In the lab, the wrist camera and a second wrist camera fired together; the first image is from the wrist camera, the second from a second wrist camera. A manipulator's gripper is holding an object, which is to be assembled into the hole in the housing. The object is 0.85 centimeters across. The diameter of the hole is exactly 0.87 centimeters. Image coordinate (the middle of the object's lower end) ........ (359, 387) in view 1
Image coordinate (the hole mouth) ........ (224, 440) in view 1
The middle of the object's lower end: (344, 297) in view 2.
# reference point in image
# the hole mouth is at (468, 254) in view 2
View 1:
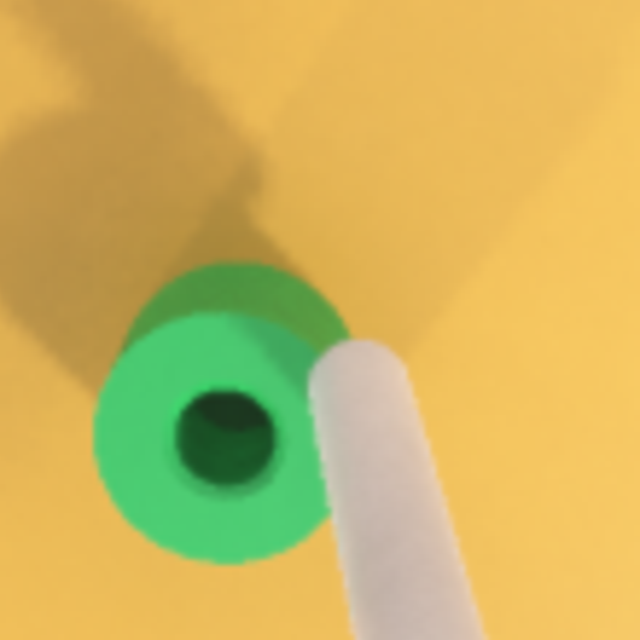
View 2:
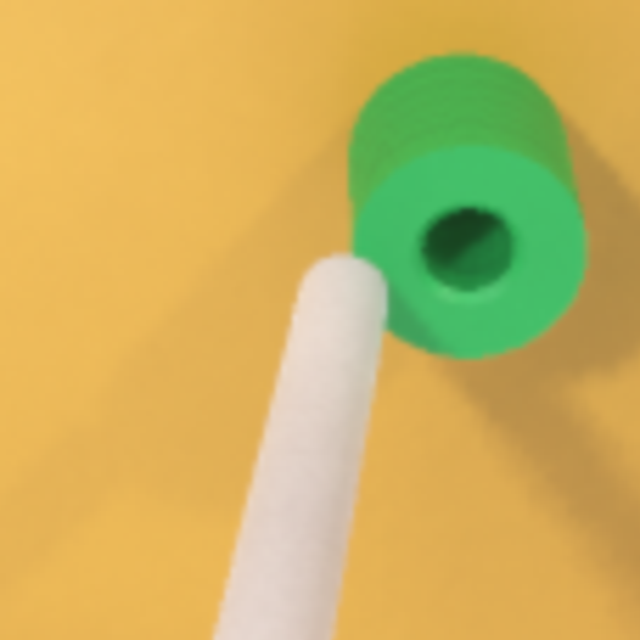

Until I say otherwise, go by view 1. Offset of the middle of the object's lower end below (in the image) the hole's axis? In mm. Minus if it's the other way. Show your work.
Tip at (359, 387), hole at (224, 440)
Gap along the axis ≈ 0.6 mm
Pushed straight in, it lands at (359, 386)
Its miss has a component of 52.8 px up in the image
Scale that way ≈ 11.38 px/mm
Offset = 52.8 / 11.38 = 4.6 mm
Final answer: -4.6
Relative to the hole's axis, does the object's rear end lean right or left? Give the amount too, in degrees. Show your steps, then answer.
Tip at (359, 387)
50 mm back along its center line: (412, 608)
If it were straight, that would be at (344, 558)
The difference has a component of 66.3 px right
At about 14.74 px/mm, that's 66.3 / 14.74 = 4.5 mm
Its rear end leans asin(4.5 / 50) = 5° that way, so its tip points left
Final answer: right, 5°
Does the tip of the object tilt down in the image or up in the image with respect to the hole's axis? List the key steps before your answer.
Tip at (359, 387)
50 mm back along its center line: (412, 608)
If it were straight, that would be at (344, 558)
The difference has a component of 52.0 px down in the image
At about 13.91 px/mm, that's 52.0 / 13.91 = 3.7 mm
Its rear end leans asin(3.7 / 50) = 4° that way, so its tip points up in the image
Final answer: up
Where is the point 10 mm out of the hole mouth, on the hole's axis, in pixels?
(216, 471)
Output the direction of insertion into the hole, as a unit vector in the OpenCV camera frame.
[-0.05, -0.33, 0.94]
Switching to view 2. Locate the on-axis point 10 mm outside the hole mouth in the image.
(474, 302)
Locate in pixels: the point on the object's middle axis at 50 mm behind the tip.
(294, 539)
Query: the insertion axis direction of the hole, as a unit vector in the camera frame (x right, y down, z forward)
[0.02, -0.48, 0.88]
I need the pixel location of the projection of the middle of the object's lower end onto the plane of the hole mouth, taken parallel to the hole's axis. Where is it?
(343, 293)
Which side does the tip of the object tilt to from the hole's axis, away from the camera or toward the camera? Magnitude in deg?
away, 5°
